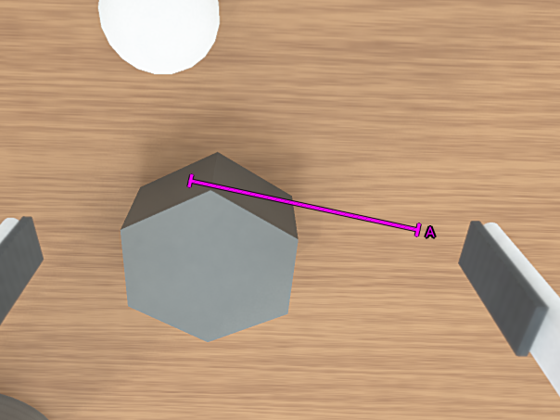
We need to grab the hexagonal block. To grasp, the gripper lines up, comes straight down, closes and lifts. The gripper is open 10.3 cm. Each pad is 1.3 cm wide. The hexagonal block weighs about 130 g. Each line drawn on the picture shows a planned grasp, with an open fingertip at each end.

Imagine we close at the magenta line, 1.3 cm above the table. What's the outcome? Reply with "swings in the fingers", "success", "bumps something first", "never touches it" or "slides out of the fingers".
bumps something first
